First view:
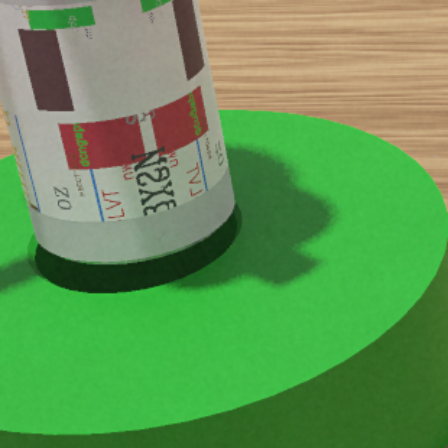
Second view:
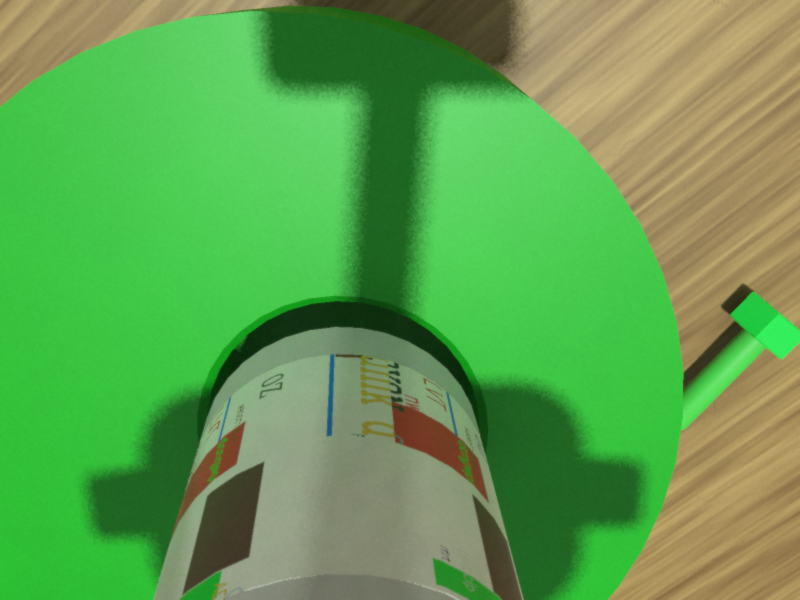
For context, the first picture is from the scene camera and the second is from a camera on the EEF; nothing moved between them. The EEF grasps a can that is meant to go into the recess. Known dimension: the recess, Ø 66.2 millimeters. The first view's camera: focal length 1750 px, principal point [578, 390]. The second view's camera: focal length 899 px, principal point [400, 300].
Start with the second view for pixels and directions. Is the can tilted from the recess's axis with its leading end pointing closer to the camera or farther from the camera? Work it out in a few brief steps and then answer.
Leading end at [342, 448]
30 mm back along its center line: [341, 525]
If it were straight, that would be at [333, 519]
The difference has a component of 5.4 px farther from the camera
At about 4.19 px/mm, that's 5.4 / 4.19 = 1.3 mm
Its back end leans asin(1.3 / 30) = 2° that way, so its leading end points closer to the camera
So: closer

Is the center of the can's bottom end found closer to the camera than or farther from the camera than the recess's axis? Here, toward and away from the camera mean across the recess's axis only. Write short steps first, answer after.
The second view: leading end at [342, 448], recess at [342, 433]
The first view: leading end at [136, 219], recess at [135, 233]
Let g be the gap along the axis, d the offset away from the second view's camera, and s the offset to the right in the second view
s ≈ 0.4 mm
In the second view it looks 3.6 mm out along the axis: 0.47 g + 0.88 d = 3.6
In the first view it looks 4.4 mm out along the axis: 0.87 g + 0.16 d + 0.47 s = 4.4
Solving: g = 4.5 mm, d = 1.7 mm
So: farther

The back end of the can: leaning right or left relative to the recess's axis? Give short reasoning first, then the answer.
Leading end at [342, 448]
30 mm back along its center line: [341, 525]
If it were straight, that would be at [333, 519]
The difference has a component of 9.1 px right
At about 4.86 px/mm, that's 9.1 / 4.86 = 1.9 mm
Its back end leans asin(1.9 / 30) = 4° that way, so its leading end points left
So: right
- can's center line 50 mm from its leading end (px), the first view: [105, 77]
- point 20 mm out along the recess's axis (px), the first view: [122, 181]
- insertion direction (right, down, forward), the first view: [0.06, 0.80, 0.60]
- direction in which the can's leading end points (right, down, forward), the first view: [0.06, 0.84, 0.54]
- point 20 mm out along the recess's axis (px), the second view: [337, 475]
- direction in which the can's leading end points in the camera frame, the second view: [-0.05, -0.37, 0.93]
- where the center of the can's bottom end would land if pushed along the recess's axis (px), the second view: [343, 439]
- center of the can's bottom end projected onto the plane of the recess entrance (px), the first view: [139, 231]

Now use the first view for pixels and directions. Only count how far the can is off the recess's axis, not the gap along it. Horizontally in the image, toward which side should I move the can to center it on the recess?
The left.
